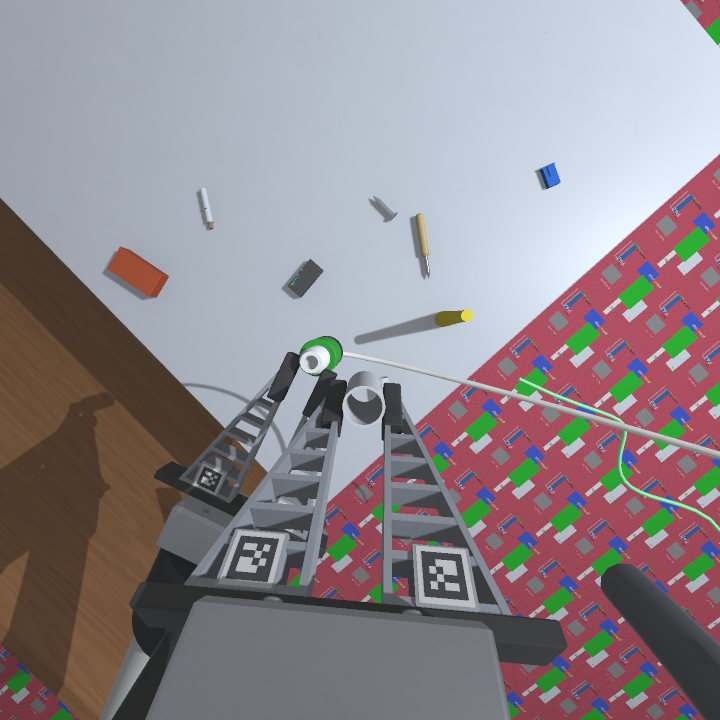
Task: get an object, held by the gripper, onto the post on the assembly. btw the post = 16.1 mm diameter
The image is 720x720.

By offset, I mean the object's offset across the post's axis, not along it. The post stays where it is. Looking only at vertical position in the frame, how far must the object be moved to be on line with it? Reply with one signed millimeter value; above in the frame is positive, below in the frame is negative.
+13.8 mm
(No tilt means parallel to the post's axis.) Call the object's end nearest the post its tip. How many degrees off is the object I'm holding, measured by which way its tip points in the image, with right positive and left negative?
-2°
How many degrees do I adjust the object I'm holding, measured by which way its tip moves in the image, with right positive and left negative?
2°
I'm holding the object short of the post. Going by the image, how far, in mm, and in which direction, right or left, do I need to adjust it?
30.6 mm, left
